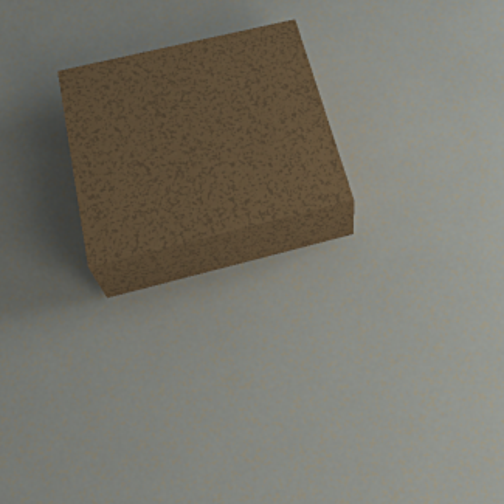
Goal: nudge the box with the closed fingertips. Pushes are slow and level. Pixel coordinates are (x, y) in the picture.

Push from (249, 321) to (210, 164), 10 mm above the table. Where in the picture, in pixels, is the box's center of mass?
(205, 152)

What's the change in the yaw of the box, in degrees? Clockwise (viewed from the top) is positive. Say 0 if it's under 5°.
0
